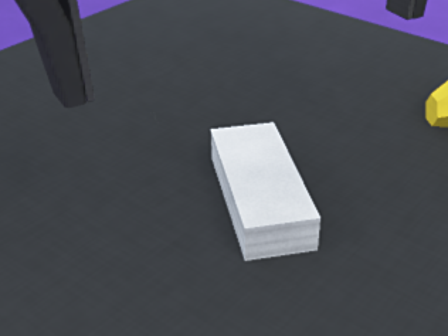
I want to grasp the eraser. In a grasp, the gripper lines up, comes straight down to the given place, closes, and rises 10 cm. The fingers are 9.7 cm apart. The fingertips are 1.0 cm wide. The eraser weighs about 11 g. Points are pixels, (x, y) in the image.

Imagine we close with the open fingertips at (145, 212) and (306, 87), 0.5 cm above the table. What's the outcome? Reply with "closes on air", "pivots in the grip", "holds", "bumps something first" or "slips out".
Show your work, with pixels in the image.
Way in: clear.
The fingers overlap it by 0.6 cm from their tips.
They meet a corner or a slope.
That's too steep for friction to hold.
Answer: slips out
